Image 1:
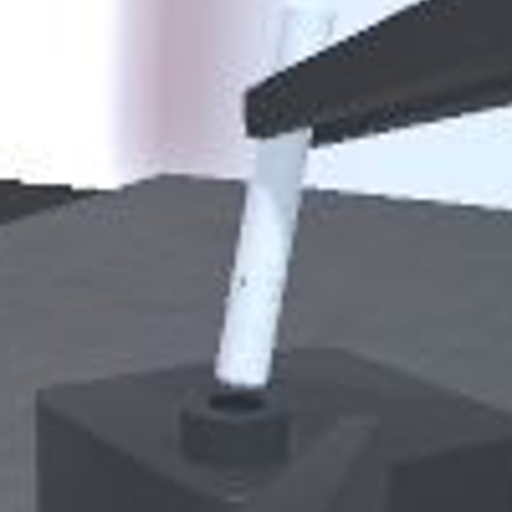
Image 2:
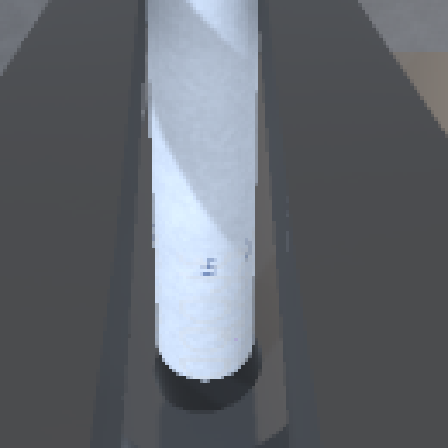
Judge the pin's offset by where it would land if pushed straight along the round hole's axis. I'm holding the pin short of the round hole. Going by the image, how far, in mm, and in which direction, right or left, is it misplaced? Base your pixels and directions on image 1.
1 mm, right

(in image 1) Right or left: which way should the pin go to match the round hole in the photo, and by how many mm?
Left, 1 mm

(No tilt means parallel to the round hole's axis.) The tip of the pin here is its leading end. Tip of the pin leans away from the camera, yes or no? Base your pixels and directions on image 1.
No

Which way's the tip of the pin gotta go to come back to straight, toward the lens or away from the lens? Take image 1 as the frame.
Away

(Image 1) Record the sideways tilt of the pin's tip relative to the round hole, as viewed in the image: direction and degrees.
Left, 8°
